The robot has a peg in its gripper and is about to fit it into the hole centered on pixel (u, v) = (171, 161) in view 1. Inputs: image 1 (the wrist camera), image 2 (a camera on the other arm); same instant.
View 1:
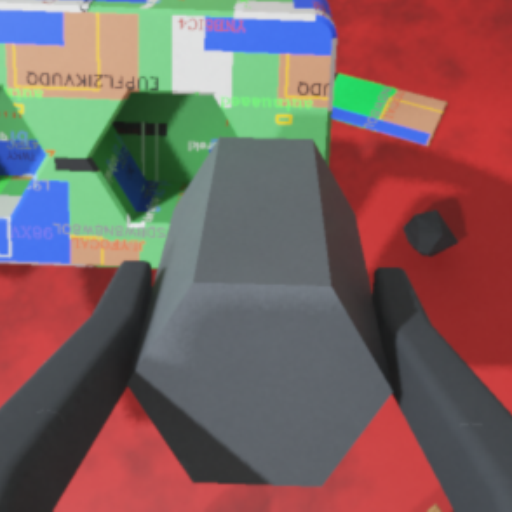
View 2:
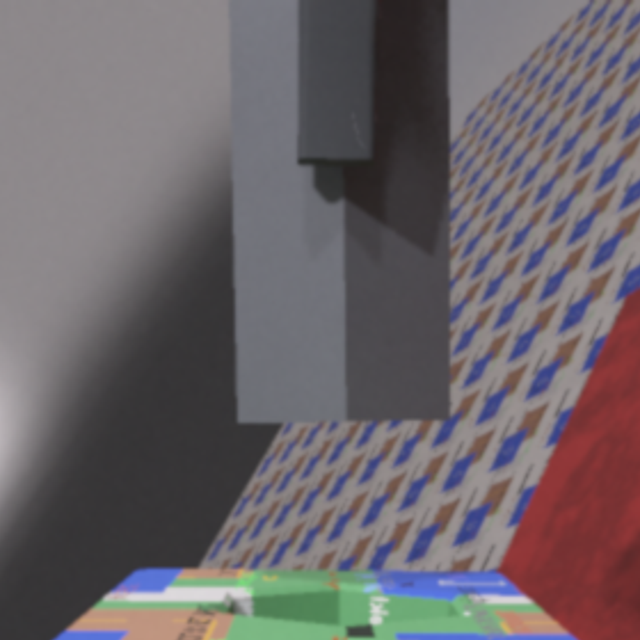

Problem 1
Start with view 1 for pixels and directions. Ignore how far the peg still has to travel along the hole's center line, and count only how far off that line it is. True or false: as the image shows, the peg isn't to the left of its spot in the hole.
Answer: True
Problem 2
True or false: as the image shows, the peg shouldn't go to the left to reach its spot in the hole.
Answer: False
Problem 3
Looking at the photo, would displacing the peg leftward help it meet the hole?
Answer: Yes
